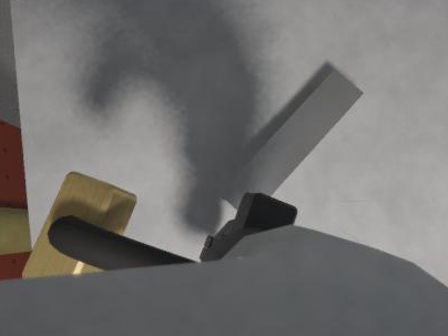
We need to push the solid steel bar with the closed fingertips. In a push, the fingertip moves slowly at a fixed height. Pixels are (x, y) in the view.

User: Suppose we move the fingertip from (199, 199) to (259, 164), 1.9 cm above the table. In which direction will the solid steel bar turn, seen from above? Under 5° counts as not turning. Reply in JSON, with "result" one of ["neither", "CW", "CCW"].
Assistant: {"result": "CCW"}
